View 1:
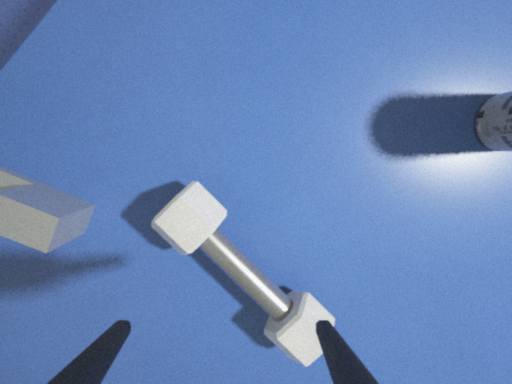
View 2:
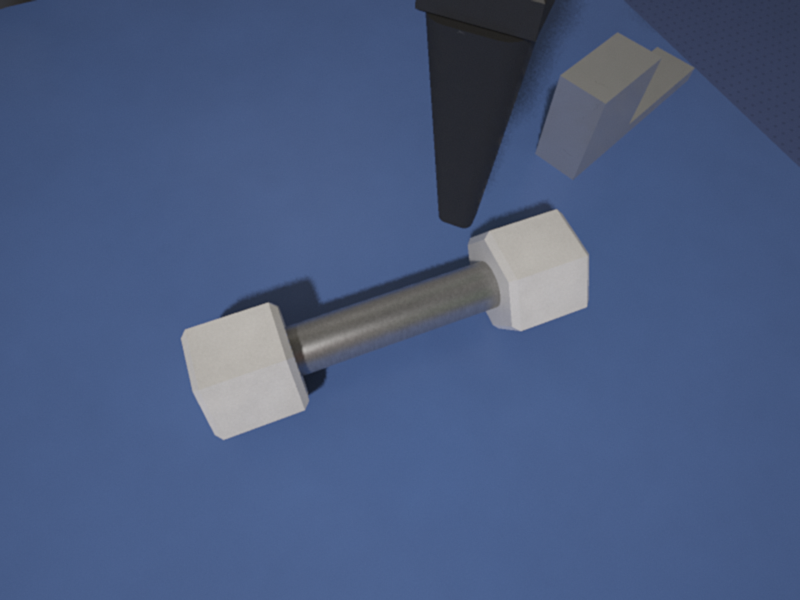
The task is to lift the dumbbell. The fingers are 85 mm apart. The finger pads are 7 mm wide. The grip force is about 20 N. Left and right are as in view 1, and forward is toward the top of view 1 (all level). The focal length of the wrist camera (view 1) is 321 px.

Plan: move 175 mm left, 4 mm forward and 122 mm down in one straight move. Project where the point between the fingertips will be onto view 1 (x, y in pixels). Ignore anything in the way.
(21, 243)

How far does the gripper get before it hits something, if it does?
All the way
